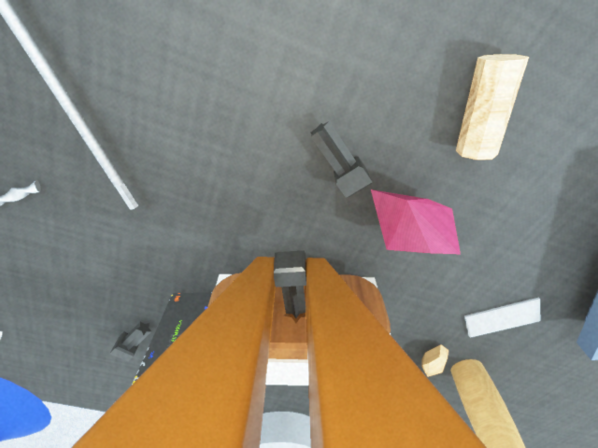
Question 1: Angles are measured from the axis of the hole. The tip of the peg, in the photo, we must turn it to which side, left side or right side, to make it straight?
left
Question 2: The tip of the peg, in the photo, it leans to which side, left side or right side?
right
